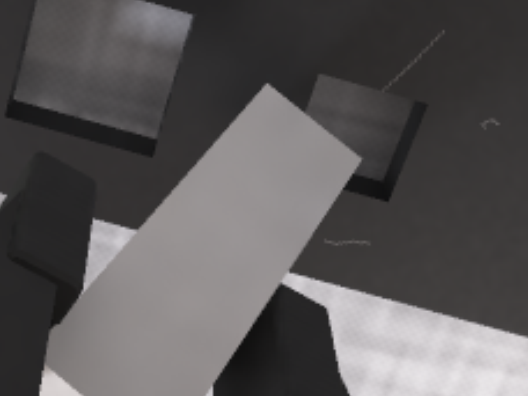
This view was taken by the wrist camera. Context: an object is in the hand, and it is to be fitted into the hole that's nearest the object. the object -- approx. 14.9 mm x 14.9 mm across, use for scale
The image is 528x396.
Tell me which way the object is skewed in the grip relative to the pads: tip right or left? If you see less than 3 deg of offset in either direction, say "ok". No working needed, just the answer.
Right

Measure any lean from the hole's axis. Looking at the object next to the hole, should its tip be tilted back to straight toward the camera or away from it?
Its tip should be tilted back away from the camera.

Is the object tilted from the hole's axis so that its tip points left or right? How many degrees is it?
25 deg right

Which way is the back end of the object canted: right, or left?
It's canted left.

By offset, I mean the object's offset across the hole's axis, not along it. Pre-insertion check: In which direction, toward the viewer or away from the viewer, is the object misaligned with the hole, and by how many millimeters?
Toward the viewer, 4.2 mm

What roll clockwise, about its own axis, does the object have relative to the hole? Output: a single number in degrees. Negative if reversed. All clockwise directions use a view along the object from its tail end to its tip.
17

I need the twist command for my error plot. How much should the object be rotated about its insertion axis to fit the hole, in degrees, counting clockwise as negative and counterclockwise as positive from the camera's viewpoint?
17°

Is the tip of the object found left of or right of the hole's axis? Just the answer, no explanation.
Left

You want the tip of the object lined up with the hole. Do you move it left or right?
Right

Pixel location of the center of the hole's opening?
(354, 139)

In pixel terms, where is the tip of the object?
(283, 157)

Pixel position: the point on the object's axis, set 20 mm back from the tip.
(217, 242)

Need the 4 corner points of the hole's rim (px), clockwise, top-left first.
(319, 73), (428, 104), (388, 202), (283, 173)

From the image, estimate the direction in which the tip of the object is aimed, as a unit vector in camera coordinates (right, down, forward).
[0.47, -0.50, 0.73]

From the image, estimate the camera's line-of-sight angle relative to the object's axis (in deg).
38

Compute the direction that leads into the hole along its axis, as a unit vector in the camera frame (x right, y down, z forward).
[0.08, -0.41, 0.91]

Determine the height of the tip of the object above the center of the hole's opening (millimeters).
11.7

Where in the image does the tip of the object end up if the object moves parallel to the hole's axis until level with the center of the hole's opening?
(279, 123)
